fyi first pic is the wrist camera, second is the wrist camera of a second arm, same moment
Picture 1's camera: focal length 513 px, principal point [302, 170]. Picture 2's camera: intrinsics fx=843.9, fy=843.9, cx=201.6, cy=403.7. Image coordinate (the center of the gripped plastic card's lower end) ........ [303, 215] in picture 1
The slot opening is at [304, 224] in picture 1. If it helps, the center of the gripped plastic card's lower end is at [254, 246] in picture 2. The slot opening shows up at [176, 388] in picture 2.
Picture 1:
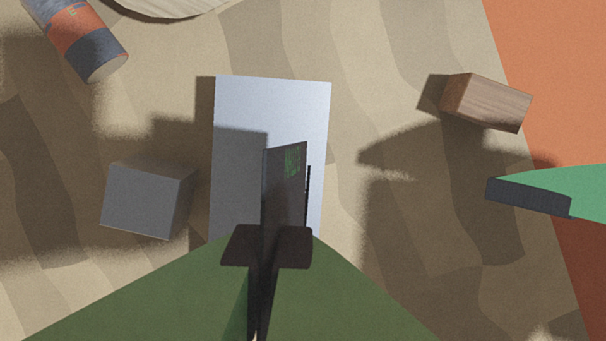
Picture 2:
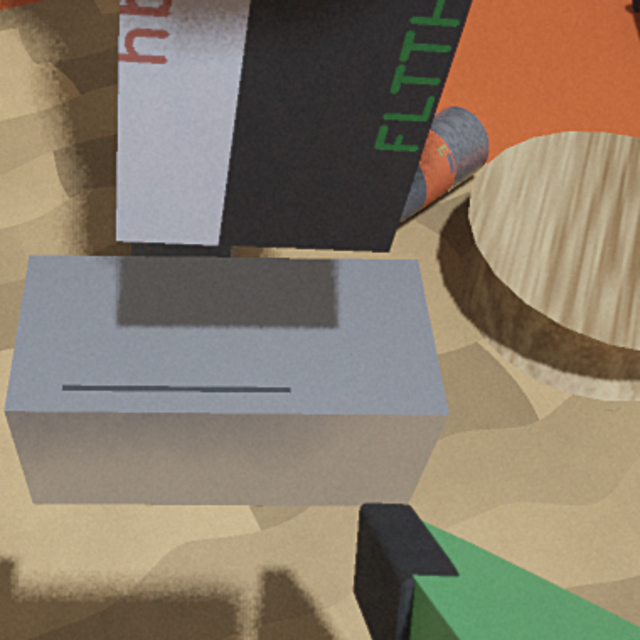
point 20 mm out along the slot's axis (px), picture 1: [304, 236]
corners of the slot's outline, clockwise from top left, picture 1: [307, 166], [311, 166], [302, 279], [298, 279]
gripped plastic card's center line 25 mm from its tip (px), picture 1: [295, 227]
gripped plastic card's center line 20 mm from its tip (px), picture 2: [269, 158]
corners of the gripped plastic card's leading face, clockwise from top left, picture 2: [123, 238], [381, 250], [382, 253], [123, 241]
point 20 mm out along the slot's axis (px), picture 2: [175, 335]
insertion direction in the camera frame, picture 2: [-0.02, 0.57, 0.82]
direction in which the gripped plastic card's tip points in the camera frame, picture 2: [-0.09, 0.64, 0.76]
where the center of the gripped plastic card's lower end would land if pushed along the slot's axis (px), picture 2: [241, 384]
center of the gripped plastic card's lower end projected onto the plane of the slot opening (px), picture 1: [304, 190]

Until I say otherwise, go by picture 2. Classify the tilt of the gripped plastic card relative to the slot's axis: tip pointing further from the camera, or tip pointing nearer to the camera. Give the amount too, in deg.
6° nearer

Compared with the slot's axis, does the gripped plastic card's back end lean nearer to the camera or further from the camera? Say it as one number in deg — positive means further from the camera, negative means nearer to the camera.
6

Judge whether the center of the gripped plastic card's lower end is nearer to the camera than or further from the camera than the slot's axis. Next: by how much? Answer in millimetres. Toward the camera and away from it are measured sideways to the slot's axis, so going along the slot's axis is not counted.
2.0 mm further

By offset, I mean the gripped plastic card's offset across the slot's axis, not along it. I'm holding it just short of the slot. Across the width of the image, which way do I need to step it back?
To the left.

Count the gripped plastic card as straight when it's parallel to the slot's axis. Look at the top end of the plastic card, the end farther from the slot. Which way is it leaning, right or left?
Right

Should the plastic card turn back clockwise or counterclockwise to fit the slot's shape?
clockwise

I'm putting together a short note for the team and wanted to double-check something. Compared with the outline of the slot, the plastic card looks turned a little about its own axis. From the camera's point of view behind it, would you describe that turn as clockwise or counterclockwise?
Counterclockwise
